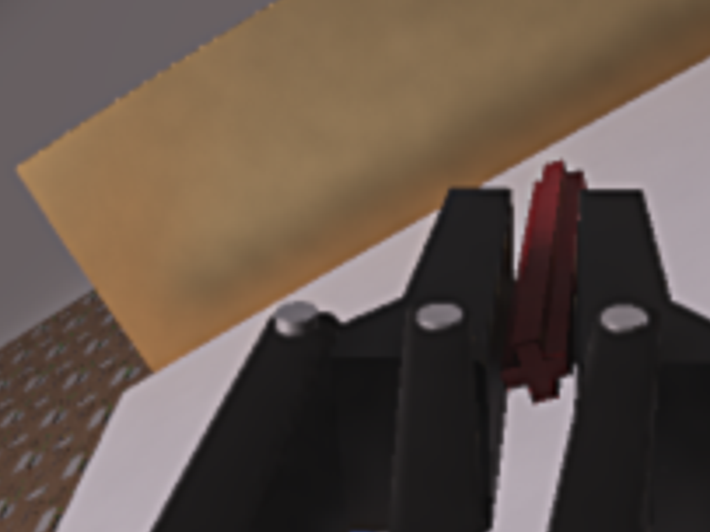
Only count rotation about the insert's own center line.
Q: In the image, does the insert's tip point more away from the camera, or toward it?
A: Away

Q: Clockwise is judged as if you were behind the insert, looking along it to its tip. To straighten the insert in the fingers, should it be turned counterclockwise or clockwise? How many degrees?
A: Clockwise, 17°

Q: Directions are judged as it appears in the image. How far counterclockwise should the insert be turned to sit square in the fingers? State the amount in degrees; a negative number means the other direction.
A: -17

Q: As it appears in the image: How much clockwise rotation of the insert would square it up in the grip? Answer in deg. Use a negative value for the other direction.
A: 17
